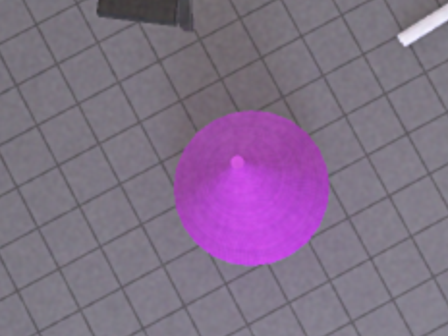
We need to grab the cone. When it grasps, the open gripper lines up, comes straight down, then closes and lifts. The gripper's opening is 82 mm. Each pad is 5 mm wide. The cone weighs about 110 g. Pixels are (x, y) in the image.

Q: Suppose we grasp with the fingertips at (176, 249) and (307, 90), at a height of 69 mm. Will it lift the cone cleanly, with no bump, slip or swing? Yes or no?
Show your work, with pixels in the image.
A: Way in: clear.
The fingers overlap it by 26 mm from their tips.
Width at the pads: 21 mm
Once gripped, the pads press on it about 20° from head-on.
Weight: about 110 g
Center of mass: (248, 181), 0 mm horizontally from the middle of where it's gripped
The pads can hold that.
Answer: Yes
